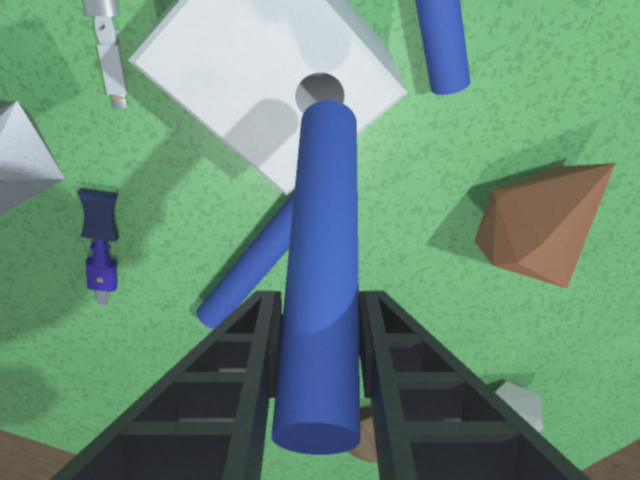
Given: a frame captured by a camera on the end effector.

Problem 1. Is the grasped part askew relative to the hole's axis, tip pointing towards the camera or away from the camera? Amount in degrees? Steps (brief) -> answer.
Tip at (328, 123)
50 mm back along its center line: (323, 264)
If it were straight, that would be at (340, 225)
The difference has a component of 40.1 px away from the camera
At about 3.66 px/mm, that's 40.1 / 3.66 = 11.0 mm
Its back end leans asin(11.0 / 50) = 13° that way, so its tip points towards the camera
=> 13 degrees towards
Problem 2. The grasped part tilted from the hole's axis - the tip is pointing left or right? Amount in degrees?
5 degrees right
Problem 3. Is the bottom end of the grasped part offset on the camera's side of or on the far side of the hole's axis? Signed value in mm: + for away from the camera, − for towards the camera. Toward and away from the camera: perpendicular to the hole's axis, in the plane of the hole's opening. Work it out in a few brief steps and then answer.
Tip at (328, 123), hole at (319, 96)
Gap along the axis ≈ 29.3 mm
Pushed straight in, it lands at (324, 84)
Its miss has a component of 11.3 px towards the camera
Scale that way ≈ 2.94 px/mm
Offset = 11.3 / 2.94 = 3.8 mm
=> -3.8
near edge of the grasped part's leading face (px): (325, 100)
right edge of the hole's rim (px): (344, 93)
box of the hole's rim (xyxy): [295, 72, 344, 119]
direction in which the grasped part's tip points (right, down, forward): [0.04, -0.77, 0.64]
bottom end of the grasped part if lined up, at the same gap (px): (323, 136)
